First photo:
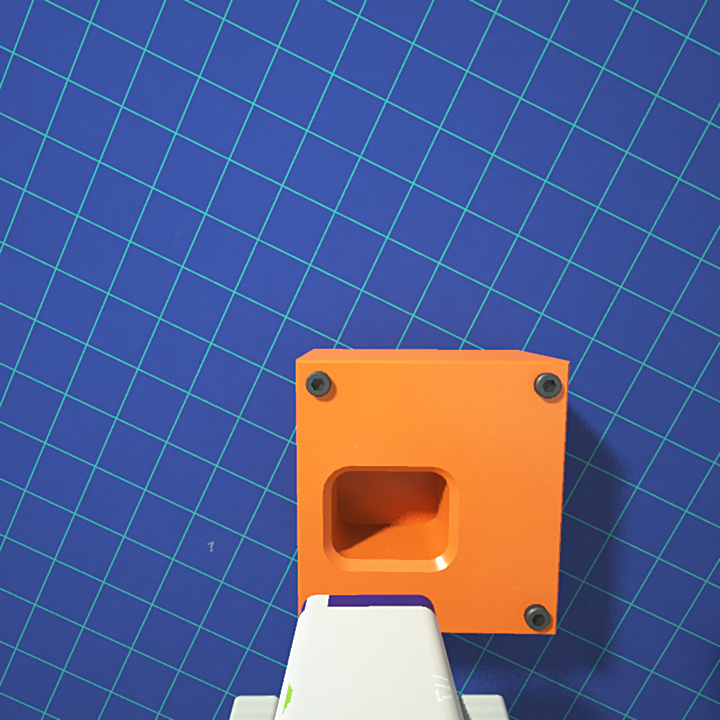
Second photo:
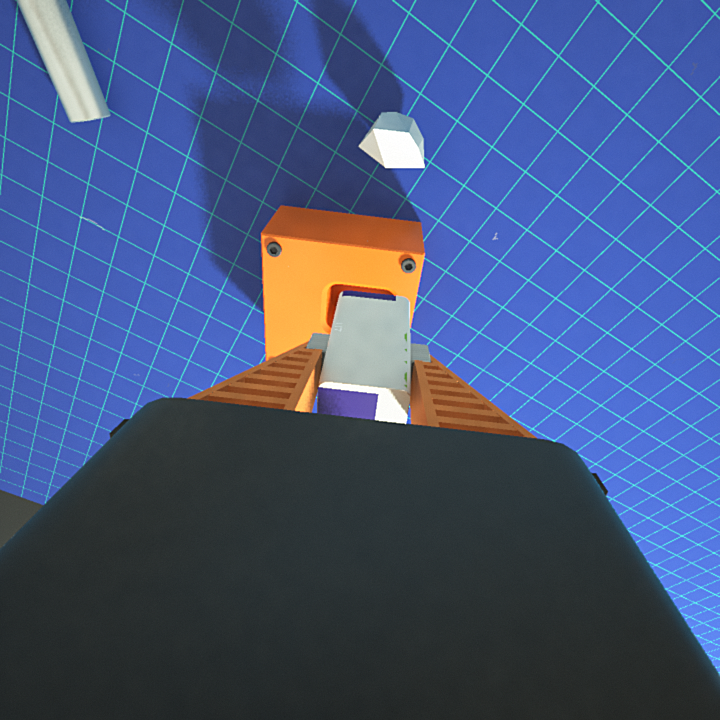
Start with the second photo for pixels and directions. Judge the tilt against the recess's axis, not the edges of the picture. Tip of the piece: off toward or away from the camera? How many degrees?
Toward, 3.1°
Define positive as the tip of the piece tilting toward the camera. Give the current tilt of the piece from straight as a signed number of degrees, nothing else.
3.1
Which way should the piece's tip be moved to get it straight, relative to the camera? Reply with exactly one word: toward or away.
away
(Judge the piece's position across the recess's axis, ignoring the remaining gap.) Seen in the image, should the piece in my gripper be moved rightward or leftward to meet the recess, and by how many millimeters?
Leftward, 5.4 mm
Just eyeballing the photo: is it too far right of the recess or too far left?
It's too far right.
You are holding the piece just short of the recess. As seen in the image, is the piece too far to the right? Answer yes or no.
Yes
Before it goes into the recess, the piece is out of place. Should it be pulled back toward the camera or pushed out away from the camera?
Pushed out
